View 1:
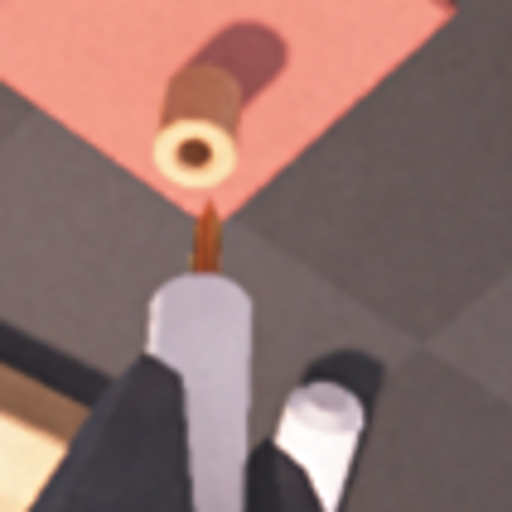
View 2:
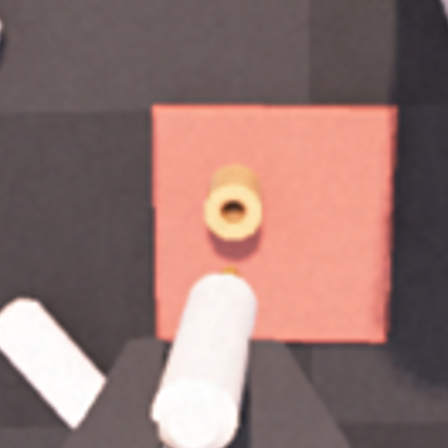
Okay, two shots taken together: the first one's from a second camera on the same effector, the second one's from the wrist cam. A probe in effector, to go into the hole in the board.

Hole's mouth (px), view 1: x=195, y=155
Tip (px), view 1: x=210, y=200
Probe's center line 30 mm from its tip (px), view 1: x=195, y=408
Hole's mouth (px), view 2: x=233, y=213
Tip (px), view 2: x=232, y=266
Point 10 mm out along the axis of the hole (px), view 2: x=231, y=234
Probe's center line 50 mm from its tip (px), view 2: x=197, y=408
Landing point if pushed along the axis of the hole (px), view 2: x=234, y=238
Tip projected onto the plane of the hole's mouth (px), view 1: x=218, y=131

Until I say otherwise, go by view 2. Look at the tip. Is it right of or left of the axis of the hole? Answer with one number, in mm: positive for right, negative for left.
1

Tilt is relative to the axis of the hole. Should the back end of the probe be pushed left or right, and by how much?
Right, 3°

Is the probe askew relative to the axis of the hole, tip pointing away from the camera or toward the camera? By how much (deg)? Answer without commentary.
Away, 1 degree

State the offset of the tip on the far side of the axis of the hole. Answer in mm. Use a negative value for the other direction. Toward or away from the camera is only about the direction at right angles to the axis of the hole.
4

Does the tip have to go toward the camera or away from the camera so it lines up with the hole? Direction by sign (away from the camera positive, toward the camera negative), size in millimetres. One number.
-4
